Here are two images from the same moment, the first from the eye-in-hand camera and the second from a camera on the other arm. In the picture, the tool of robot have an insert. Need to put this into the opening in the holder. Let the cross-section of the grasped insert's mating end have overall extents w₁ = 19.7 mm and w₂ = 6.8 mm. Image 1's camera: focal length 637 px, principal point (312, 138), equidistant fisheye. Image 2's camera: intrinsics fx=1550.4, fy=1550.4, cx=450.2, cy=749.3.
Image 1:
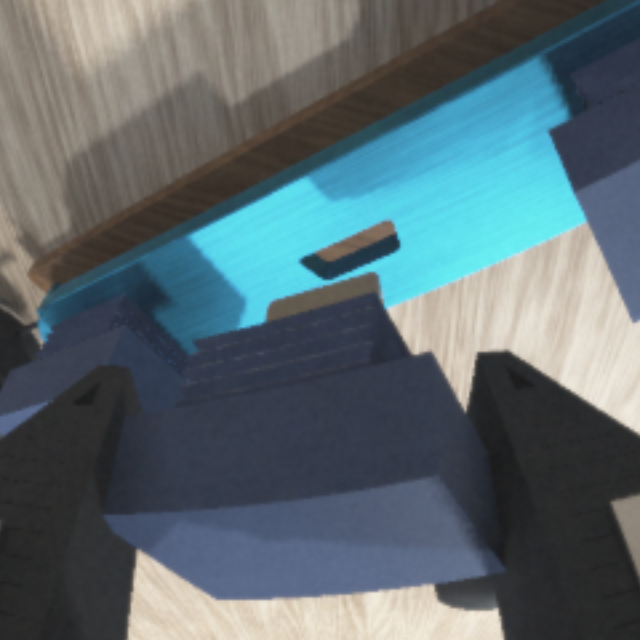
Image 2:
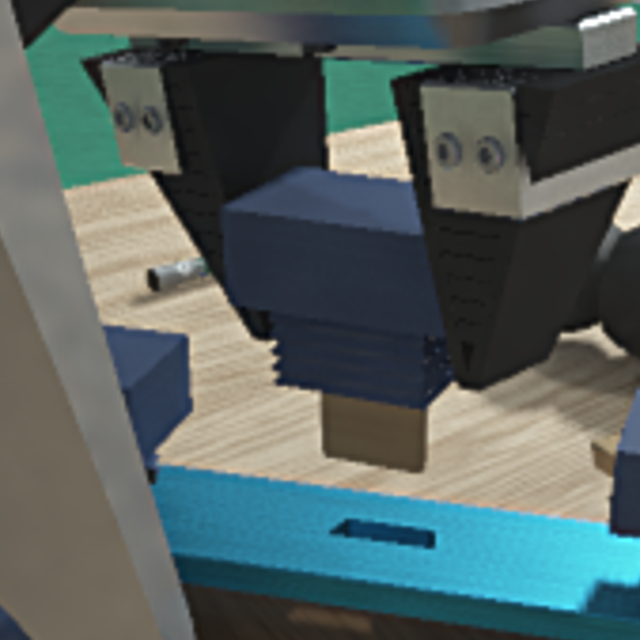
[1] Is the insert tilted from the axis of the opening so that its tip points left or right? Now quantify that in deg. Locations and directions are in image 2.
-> 1 degree right

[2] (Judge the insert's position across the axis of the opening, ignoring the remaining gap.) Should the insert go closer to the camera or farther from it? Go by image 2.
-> Farther

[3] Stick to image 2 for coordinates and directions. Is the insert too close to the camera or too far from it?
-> Too close

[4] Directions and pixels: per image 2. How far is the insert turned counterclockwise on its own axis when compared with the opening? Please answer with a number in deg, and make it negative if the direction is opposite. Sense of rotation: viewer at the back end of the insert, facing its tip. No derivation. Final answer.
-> -8

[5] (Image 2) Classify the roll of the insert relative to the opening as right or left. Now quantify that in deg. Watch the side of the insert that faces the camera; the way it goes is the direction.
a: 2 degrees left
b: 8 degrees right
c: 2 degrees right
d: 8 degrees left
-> d

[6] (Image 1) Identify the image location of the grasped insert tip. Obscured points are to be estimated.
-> (329, 299)

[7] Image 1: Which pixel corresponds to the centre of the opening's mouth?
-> (352, 253)

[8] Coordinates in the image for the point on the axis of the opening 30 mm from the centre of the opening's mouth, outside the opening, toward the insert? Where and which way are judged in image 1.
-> (342, 379)

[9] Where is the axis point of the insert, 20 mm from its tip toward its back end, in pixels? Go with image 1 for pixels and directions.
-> (319, 397)

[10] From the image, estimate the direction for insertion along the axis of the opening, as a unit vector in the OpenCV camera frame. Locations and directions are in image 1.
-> [0.10, -0.51, 0.86]

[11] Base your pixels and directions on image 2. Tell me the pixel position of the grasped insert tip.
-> (378, 458)

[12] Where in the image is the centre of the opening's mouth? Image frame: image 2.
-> (385, 532)

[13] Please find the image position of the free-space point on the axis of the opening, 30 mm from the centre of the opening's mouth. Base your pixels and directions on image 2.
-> (387, 379)

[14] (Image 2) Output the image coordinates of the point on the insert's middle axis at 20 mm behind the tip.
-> (378, 349)

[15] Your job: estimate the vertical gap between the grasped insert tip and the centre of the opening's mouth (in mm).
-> 17.3

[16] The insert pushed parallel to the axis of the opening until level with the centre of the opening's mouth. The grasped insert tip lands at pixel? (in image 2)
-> (377, 545)

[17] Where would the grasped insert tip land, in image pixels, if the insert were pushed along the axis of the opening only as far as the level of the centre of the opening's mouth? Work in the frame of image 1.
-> (336, 233)
